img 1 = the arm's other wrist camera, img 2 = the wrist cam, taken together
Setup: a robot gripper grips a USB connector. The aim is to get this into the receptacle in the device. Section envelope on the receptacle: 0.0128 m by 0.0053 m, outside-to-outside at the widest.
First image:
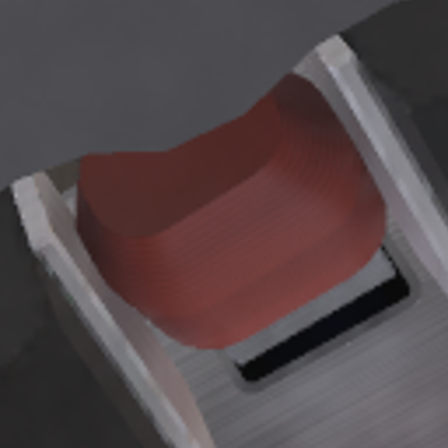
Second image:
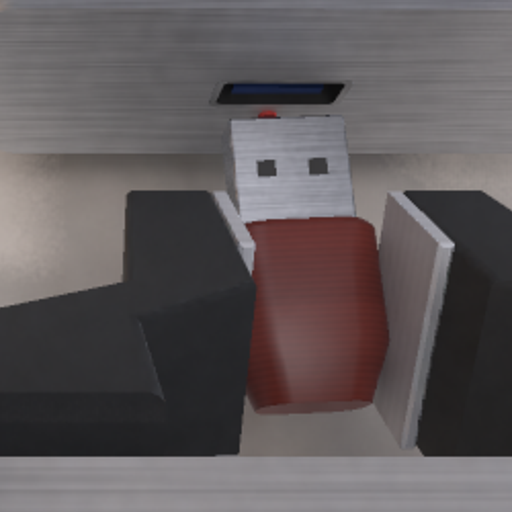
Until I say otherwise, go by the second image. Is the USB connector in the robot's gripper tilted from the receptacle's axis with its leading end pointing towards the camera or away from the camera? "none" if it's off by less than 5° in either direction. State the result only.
none

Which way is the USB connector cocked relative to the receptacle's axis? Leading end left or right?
left

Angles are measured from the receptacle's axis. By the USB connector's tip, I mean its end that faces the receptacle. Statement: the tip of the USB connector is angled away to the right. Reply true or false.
false
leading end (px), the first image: (301, 294)
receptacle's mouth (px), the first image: (311, 309)
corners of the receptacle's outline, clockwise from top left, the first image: (212, 324), (374, 231), (414, 293), (248, 386)
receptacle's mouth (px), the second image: (279, 93)
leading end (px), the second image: (281, 124)
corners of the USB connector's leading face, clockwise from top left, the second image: (228, 118), (344, 113), (331, 131), (220, 136)
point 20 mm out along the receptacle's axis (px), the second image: (289, 275)
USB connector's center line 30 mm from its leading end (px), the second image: (312, 406)
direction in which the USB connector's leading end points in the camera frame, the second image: [-0.04, -0.97, 0.23]
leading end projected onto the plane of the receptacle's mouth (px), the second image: (279, 93)
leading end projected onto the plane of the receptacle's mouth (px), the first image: (310, 309)
